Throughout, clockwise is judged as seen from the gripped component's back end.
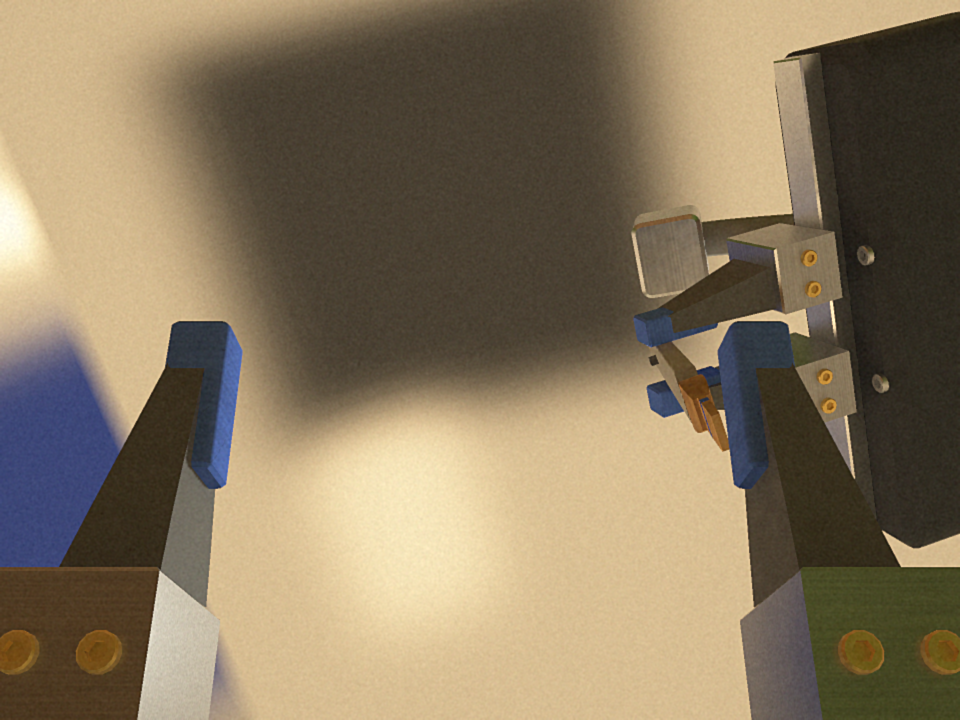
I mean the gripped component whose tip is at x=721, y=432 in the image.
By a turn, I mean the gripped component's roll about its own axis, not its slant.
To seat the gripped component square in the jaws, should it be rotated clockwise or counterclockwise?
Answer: counterclockwise
